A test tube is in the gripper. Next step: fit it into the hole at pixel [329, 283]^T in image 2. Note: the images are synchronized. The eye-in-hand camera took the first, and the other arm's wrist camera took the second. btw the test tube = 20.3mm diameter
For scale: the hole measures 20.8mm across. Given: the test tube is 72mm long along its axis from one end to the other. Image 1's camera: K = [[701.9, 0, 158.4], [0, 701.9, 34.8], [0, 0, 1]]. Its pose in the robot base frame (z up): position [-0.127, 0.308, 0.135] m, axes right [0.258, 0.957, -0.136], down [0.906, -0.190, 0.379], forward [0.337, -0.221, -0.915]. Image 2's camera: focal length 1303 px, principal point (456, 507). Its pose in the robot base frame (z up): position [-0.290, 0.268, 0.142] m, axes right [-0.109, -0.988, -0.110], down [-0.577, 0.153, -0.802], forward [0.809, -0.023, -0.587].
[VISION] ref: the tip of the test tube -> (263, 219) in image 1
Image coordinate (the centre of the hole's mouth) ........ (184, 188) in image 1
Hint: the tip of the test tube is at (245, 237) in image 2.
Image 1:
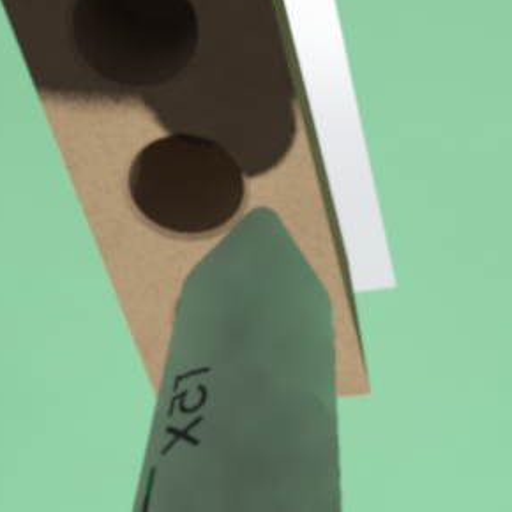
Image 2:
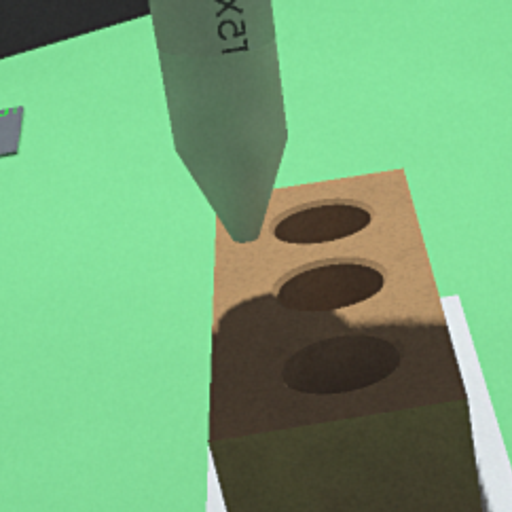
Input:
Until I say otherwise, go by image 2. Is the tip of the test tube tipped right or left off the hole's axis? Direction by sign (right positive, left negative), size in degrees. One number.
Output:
-4
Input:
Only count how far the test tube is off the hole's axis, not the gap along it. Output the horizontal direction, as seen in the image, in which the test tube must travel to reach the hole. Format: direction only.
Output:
right
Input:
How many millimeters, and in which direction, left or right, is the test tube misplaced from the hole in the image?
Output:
13.9 mm, left
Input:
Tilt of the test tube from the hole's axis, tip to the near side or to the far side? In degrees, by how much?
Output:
1° to the near side
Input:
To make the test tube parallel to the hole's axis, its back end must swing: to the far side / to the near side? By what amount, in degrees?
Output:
1° to the near side
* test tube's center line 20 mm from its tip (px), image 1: (254, 318)
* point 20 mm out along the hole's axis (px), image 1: (171, 266)
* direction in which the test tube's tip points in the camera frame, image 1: [0.19, -0.42, 0.89]
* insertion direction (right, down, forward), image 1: [0.14, -0.38, 0.92]
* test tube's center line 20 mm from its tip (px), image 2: (230, 131)
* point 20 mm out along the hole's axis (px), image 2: (311, 184)
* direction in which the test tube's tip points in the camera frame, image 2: [0.05, 0.83, 0.56]
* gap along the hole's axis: 11.8 mm
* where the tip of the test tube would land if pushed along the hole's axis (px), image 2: (258, 294)
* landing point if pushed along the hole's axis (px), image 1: (263, 177)
